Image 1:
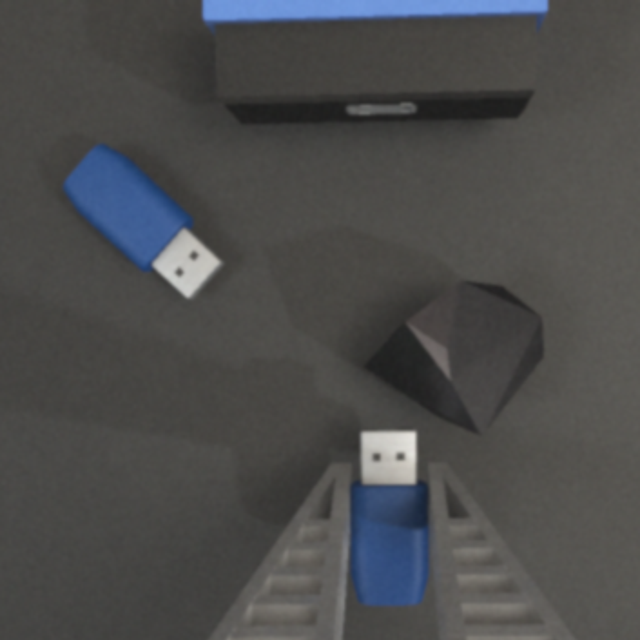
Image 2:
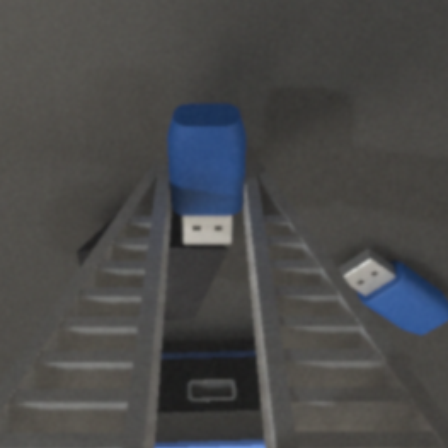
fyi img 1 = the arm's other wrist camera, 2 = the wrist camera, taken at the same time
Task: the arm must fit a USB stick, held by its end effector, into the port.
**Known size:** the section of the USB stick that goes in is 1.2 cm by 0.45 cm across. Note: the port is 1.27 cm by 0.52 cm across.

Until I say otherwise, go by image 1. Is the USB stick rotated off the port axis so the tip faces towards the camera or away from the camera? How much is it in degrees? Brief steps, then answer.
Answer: Tip at (388, 429)
30 mm back along its center line: (389, 561)
If it were straight, that would be at (389, 561)
The difference has a component of 0.0 px away from the camera
At about 1.33 px/mm, that's 0.0 / 1.33 = 0.0 mm
Its back end leans asin(0.0 / 30) = 0° that way
Final answer: 0°
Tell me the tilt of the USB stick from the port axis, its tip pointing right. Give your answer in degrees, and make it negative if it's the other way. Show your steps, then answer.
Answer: Tip at (388, 429)
30 mm back along its center line: (389, 561)
If it were straight, that would be at (389, 561)
The difference has a component of 0.0 px right
At about 4.43 px/mm, that's 0.0 / 4.43 = 0.0 mm
Its back end leans asin(0.0 / 30) = 0° that way
Final answer: 0
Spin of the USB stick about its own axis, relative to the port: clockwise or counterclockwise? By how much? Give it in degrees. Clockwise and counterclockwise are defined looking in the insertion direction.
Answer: clockwise, 1°
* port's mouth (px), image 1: (381, 109)
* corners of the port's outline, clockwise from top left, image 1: (350, 106), (411, 105), (411, 111), (351, 113)
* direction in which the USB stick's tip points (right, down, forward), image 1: [-0.01, -0.99, -0.13]
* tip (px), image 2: (207, 237)
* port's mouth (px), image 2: (211, 390)
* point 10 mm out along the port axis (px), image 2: (211, 371)
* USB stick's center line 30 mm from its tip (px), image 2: (206, 145)
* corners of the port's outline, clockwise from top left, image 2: (191, 383), (232, 381), (233, 397), (191, 398)
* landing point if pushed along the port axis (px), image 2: (209, 390)
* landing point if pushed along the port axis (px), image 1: (385, 109)
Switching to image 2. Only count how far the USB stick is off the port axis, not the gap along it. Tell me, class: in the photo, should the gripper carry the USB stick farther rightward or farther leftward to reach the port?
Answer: It should carry it farther rightward.
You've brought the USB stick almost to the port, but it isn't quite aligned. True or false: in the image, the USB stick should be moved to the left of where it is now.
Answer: False
